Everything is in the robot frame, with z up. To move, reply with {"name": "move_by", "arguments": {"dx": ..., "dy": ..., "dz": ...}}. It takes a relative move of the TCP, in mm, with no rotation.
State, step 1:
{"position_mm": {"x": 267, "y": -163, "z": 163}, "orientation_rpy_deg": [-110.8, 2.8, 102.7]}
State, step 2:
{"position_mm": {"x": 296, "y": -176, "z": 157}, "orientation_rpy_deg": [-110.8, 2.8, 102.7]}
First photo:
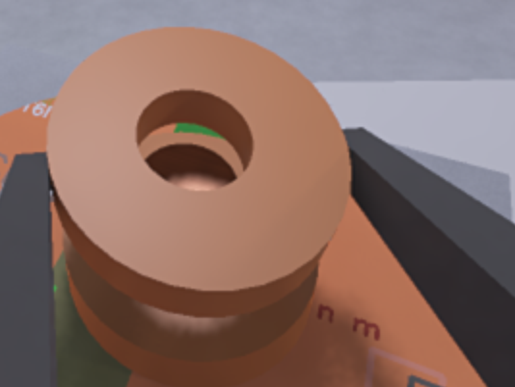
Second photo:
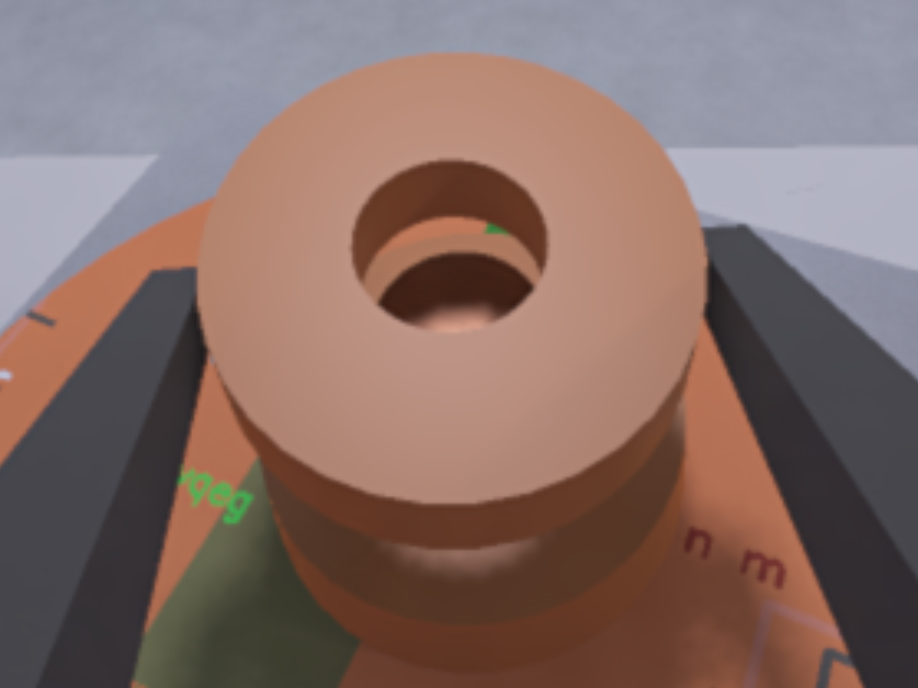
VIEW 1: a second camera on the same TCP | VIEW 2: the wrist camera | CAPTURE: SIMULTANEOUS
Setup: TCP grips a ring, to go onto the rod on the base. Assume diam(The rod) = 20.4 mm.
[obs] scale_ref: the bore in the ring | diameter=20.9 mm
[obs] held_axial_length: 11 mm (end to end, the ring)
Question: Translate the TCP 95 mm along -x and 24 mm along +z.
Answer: {"name": "move_by", "arguments": {"dx": -95, "dy": 0, "dz": 24}}
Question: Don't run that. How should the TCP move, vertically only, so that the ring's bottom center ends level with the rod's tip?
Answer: {"name": "move_by", "arguments": {"dx": 0, "dy": 0, "dz": -7}}
